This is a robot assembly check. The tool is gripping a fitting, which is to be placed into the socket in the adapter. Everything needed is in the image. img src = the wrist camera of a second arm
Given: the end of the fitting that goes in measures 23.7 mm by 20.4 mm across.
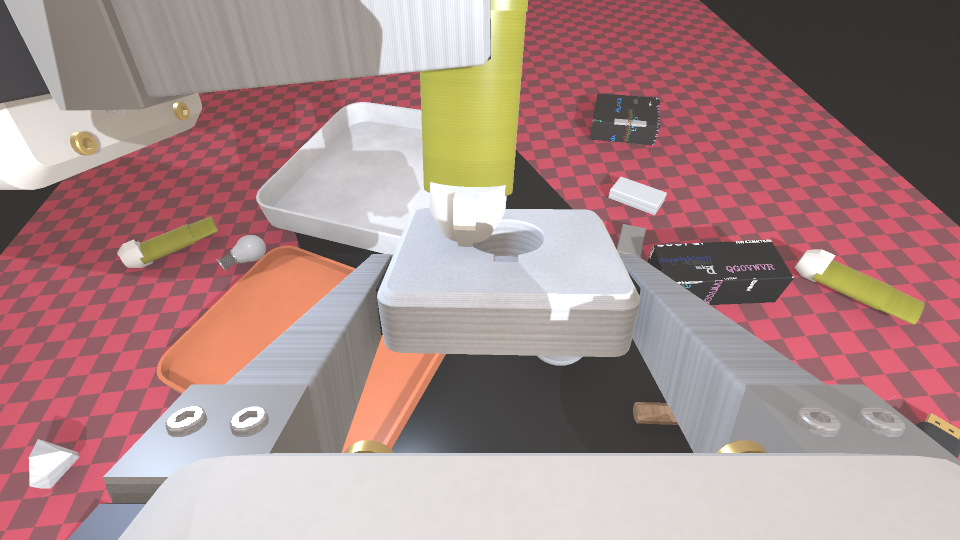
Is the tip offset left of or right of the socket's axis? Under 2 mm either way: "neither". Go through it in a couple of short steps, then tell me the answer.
Tip at (467, 232), socket at (505, 235)
Gap along the axis ≈ 0.7 mm
Pushed straight in, it lands at (467, 234)
Its miss has a component of 38.6 px left
Scale that way ≈ 3.61 px/mm
Offset = 38.6 / 3.61 = 10.7 mm
Answer: Left
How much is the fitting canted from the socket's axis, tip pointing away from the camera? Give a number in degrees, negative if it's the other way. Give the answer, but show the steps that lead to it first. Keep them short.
If it were straight, the fitting would be seen about 64° from end-on
It's seen about 64° from end-on
Its rear end leans 64 - 64 = 0°
Answer: 0
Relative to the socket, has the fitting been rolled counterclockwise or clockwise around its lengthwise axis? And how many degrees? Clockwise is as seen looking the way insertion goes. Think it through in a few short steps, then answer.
Across its tip, its midline runs from (443, 230) to (491, 233)
Matched to the socket, that would run from (443, 230) to (491, 233)
So it's rolled about 0°
Answer: 0°
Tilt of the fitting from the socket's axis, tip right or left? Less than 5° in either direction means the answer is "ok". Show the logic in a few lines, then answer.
Tip at (467, 232)
30 mm back along its center line: (469, 119)
If it were straight, that would be at (464, 120)
The difference has a component of 4.8 px right
At about 4.13 px/mm, that's 4.8 / 4.13 = 1.2 mm
Its rear end leans asin(1.2 / 30) = 2° that way, so its tip points left
Answer: ok
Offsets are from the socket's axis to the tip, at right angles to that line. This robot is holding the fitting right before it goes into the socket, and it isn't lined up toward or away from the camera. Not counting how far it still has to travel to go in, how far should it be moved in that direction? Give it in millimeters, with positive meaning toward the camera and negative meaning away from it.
+1.0 mm
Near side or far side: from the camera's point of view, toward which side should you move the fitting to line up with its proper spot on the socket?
Near side
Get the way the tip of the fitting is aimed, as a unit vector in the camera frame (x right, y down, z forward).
[-0.03, 0.86, 0.51]
